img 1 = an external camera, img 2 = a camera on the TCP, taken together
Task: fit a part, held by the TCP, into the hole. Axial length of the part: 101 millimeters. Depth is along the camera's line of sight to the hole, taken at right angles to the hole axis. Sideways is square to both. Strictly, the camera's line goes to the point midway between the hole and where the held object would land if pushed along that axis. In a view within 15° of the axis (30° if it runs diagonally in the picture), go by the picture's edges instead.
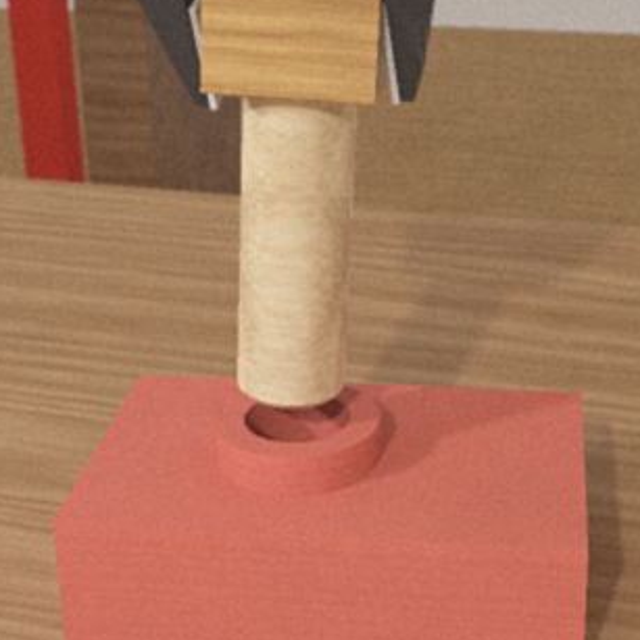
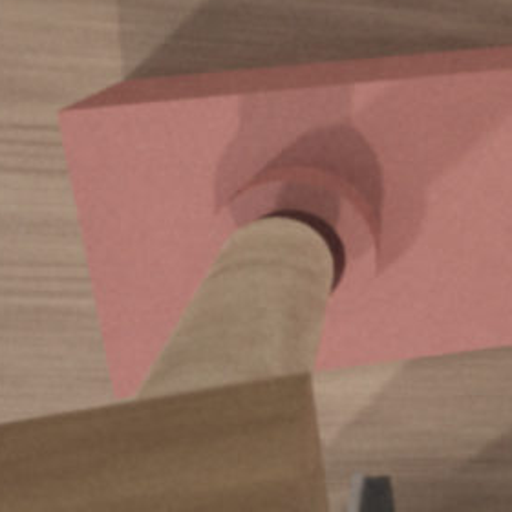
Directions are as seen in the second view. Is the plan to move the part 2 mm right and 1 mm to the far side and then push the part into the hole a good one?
No. Tilt the part's rear end 2° left and 3° to the far side, pivoting on its tip. Then make that move, and slide it straight in.
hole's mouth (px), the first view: (297, 417)
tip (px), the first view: (290, 388)
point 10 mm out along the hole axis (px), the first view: (295, 375)
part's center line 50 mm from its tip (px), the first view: (298, 166)
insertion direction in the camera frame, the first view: [0.02, 0.93, 0.36]
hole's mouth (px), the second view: (290, 260)
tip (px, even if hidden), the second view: (276, 268)
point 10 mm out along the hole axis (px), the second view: (280, 283)
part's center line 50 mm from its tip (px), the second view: (215, 426)
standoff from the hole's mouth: 6 mm
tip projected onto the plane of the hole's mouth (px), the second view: (282, 255)
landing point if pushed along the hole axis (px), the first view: (291, 413)
